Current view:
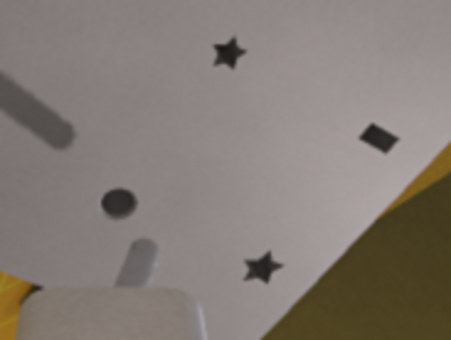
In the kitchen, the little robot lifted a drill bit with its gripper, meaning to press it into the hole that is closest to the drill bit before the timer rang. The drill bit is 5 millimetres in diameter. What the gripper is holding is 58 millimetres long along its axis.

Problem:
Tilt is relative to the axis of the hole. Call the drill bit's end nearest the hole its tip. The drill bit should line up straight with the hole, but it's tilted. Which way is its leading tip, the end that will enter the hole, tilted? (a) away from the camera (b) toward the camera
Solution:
a
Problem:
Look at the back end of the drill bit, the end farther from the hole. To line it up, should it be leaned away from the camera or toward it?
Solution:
Away
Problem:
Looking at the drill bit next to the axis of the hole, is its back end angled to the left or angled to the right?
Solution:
left
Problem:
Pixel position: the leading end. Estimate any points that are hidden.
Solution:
(145, 250)
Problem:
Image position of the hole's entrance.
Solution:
(117, 204)
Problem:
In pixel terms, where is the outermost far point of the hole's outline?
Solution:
(120, 217)
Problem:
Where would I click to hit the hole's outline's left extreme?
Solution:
(101, 207)
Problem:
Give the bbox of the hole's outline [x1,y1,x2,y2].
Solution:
[101, 190, 134, 217]
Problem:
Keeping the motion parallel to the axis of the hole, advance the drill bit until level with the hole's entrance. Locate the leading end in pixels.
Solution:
(133, 199)
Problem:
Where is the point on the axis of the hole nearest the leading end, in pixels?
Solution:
(128, 254)
